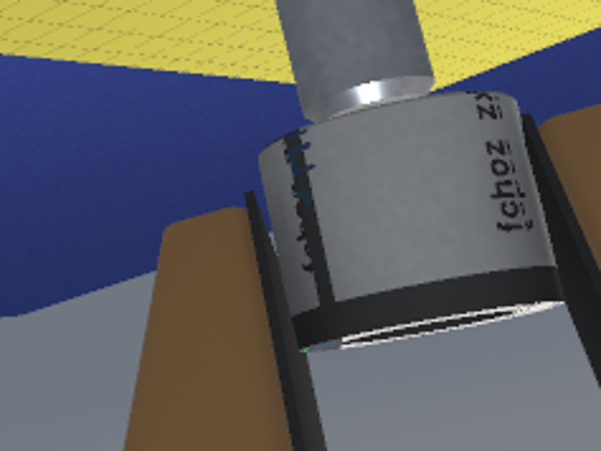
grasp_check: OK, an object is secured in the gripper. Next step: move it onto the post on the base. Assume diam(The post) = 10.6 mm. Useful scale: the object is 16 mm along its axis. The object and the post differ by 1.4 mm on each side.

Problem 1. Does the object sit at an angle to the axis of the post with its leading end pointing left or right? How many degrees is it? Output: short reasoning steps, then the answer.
Leading end at [383, 129]
10 mm back along its center line: [410, 251]
If it were straight, that would be at [415, 250]
The difference has a component of 4.7 px left
At about 13.18 px/mm, that's 4.7 / 13.18 = 0.4 mm
Its back end leans asin(0.4 / 10) = 2° that way, so its leading end points right
Answer: 2 degrees right
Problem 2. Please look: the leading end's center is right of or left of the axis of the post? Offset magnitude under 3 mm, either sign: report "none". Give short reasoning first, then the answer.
Leading end at [383, 129], post at [372, 112]
Gap along the axis ≈ 1.5 mm
Pushed straight on, it lands at [379, 112]
Its miss has a component of 6.5 px right
Scale that way ≈ 12.96 px/mm
Offset = 6.5 / 12.96 = 0.5 mm
Answer: none
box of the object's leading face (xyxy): [257, 89, 515, 164]
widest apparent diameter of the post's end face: 106 px
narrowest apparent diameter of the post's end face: 21 px
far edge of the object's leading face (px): [389, 151]
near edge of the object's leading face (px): [377, 104]
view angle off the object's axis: 79 degrees
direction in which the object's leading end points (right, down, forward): [-0.17, -0.97, 0.17]
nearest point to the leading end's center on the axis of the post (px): [377, 129]
